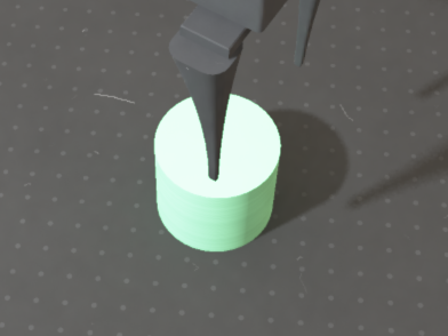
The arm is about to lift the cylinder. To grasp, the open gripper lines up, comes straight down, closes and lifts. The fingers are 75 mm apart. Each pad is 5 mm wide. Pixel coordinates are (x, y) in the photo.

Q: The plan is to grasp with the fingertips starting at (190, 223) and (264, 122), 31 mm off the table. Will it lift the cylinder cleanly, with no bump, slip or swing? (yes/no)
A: yes
